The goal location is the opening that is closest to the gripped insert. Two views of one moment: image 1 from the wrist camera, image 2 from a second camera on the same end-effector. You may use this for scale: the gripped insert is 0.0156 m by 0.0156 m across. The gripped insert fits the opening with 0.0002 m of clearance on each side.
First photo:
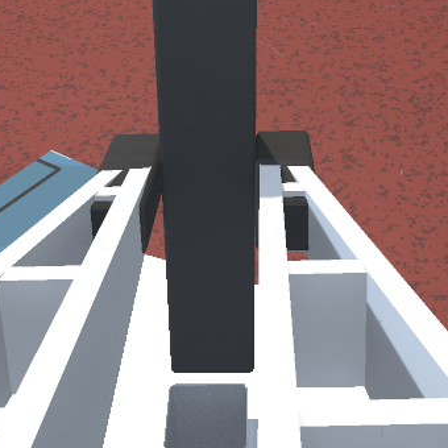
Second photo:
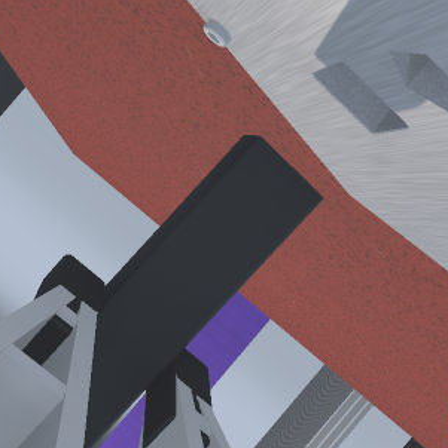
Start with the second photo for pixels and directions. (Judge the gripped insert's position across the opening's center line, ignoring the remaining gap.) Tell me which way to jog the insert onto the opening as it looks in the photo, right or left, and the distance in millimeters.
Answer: Right, 2.7 millimeters
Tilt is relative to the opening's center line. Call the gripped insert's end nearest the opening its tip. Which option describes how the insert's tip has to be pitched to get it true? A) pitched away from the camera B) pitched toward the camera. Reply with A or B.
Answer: A
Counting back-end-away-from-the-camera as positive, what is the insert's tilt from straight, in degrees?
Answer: 5 degrees
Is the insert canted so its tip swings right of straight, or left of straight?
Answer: Right
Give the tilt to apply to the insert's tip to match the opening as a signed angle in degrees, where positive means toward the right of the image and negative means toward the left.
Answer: -2°
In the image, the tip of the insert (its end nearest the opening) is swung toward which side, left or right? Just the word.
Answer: right
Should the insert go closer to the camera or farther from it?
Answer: Closer
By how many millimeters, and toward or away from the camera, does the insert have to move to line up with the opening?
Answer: 2.9 mm toward the camera.
